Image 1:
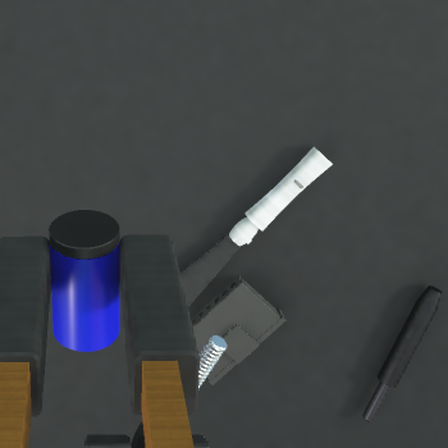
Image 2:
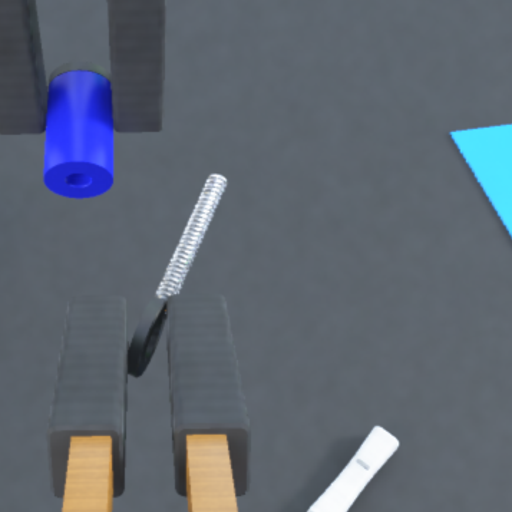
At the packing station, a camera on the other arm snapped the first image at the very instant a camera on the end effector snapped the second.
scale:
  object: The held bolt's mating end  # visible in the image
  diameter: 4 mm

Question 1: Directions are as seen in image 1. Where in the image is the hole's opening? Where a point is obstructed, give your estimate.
(86, 328)
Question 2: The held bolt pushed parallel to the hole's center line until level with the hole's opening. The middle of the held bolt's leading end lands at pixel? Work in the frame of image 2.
(217, 171)
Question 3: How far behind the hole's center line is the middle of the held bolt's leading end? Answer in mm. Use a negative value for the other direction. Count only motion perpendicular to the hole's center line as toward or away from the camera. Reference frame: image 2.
-2
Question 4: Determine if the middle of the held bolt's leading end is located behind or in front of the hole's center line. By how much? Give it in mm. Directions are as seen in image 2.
2 mm in front
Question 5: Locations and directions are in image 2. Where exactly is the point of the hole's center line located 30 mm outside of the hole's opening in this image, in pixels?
(74, 320)
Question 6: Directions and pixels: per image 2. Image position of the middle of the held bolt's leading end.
(218, 179)
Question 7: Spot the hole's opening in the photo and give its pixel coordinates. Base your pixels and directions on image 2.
(78, 180)
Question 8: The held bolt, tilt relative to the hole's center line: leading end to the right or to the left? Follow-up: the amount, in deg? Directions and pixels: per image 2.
24 degrees right
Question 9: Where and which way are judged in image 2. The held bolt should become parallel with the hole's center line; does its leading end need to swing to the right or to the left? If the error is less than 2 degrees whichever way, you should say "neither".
Left
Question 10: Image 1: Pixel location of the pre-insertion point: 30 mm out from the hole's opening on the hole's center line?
(88, 432)
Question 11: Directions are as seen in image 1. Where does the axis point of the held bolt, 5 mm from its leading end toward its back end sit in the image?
(208, 358)
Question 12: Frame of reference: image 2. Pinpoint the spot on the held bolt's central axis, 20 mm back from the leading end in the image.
(180, 264)
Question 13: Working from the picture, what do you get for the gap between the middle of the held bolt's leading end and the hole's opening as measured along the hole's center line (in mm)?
2
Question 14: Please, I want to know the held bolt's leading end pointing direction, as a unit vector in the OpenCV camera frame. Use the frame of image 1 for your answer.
[0.39, -0.82, -0.42]
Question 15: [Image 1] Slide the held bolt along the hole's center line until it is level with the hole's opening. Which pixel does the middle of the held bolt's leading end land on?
(219, 334)
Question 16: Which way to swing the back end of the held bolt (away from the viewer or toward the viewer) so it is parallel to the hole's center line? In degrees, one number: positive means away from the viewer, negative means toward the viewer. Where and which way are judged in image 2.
-1
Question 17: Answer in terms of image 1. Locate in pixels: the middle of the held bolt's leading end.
(219, 341)
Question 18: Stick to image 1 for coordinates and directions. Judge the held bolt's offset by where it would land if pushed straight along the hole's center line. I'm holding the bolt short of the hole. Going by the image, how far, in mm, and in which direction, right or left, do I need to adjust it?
28 mm, left
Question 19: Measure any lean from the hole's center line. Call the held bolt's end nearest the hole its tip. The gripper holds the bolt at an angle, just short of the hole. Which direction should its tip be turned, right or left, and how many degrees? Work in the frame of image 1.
Left, 24 degrees
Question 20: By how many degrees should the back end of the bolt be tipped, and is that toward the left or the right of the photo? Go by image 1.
24°, toward the right.
